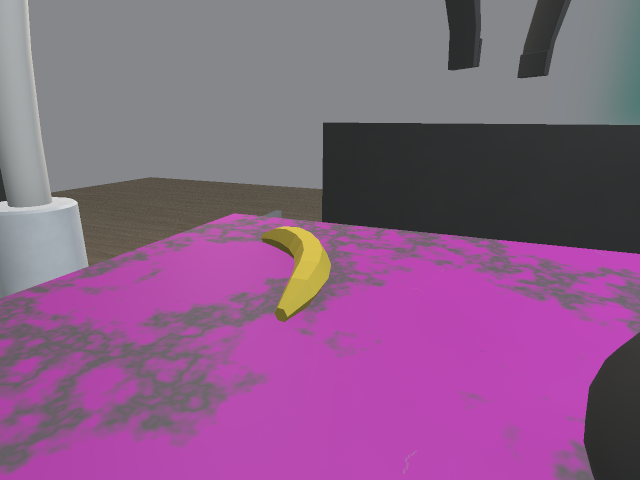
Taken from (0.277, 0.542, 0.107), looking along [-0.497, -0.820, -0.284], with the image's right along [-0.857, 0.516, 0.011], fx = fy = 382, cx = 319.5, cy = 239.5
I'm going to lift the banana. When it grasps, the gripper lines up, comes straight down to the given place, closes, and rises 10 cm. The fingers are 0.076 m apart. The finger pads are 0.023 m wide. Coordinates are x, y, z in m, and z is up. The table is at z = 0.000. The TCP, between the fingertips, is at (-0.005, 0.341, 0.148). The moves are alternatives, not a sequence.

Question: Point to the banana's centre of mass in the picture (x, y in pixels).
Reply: (301, 256)

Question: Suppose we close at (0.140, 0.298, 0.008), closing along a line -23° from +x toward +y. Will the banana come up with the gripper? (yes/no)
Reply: yes

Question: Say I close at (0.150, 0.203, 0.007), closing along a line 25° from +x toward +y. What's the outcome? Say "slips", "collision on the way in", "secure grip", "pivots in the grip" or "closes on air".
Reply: closes on air

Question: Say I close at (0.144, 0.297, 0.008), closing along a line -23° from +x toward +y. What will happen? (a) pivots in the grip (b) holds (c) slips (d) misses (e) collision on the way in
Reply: b
